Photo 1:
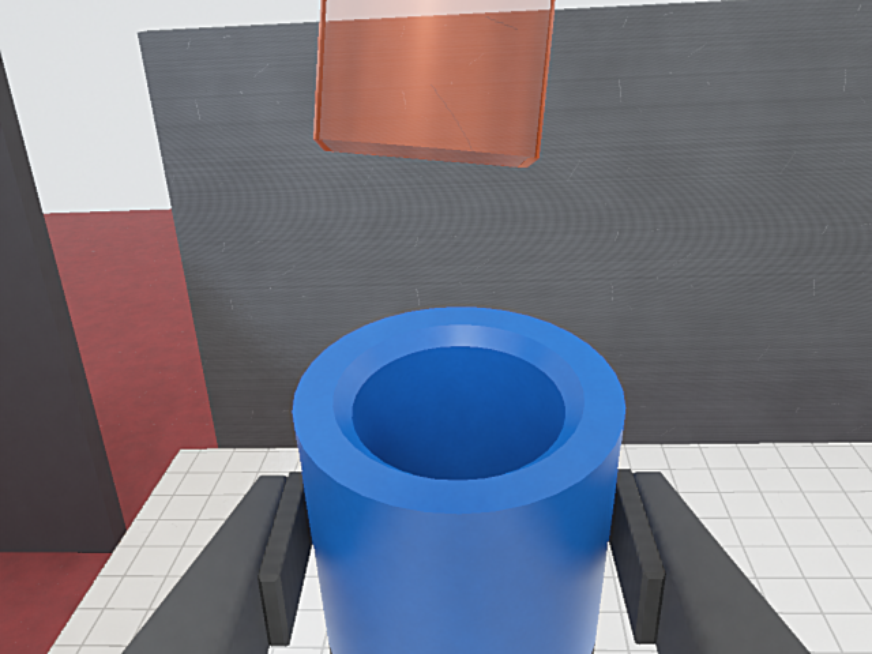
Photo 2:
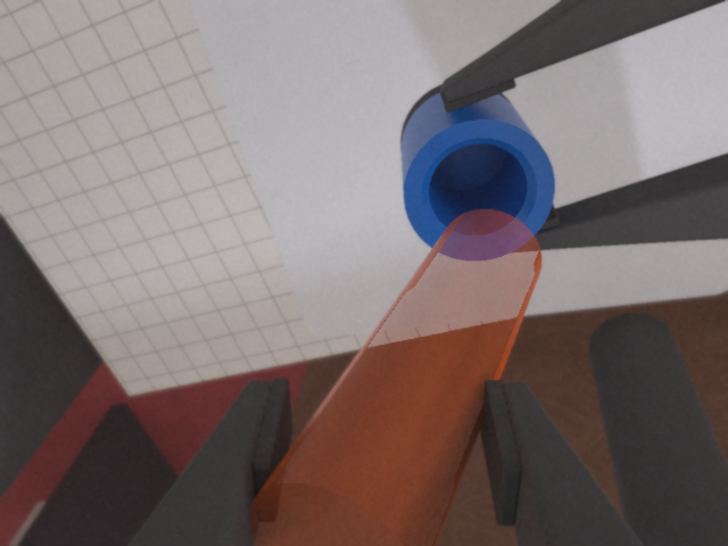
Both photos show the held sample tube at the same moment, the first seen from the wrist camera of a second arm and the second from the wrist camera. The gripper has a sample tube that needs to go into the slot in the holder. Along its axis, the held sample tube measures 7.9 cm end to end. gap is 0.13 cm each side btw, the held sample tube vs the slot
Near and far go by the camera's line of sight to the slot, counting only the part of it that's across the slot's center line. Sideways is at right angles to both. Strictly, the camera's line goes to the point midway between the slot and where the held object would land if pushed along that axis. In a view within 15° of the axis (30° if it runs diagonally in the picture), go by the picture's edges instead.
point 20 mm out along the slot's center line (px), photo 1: (455, 236)
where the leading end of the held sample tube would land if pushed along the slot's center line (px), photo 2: (475, 206)
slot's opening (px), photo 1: (458, 392)
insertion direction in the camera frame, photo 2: [0.03, -0.45, 0.89]
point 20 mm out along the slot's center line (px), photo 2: (489, 226)
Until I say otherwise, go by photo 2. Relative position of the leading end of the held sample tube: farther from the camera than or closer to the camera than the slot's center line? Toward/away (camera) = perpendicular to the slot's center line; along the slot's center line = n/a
farther
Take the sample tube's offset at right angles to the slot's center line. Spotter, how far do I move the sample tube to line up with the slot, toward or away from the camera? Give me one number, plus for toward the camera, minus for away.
+2.9 mm
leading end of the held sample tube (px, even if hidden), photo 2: (490, 254)
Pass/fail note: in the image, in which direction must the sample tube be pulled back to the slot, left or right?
Right
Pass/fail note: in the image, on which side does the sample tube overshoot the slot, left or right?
Left
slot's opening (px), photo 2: (478, 194)
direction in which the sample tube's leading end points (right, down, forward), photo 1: [-0.08, 0.98, 0.19]
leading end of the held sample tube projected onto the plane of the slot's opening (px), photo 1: (433, 382)
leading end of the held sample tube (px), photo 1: (426, 159)
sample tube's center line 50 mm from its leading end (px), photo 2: (413, 399)
